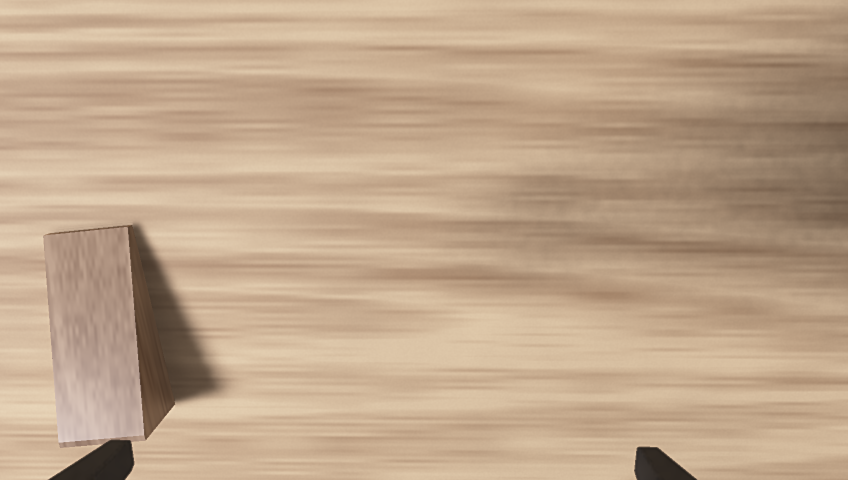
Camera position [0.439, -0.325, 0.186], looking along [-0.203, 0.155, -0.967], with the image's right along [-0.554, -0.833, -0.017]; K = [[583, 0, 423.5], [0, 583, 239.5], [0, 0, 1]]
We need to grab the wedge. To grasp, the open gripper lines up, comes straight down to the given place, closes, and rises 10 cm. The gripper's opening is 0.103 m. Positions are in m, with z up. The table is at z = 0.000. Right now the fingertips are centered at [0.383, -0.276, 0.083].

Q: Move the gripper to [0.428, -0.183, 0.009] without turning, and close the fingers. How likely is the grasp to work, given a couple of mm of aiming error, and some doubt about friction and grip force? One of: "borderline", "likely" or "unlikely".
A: likely

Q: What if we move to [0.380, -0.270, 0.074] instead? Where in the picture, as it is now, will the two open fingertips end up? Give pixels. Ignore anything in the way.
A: [141, 454] and [606, 460]

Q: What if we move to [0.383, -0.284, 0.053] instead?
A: [215, 367] and [624, 371]

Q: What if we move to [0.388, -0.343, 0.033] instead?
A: [405, 209] and [791, 212]

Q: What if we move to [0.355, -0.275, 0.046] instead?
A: [266, 449] and [639, 453]

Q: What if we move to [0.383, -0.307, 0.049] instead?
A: [292, 312] and [700, 316]
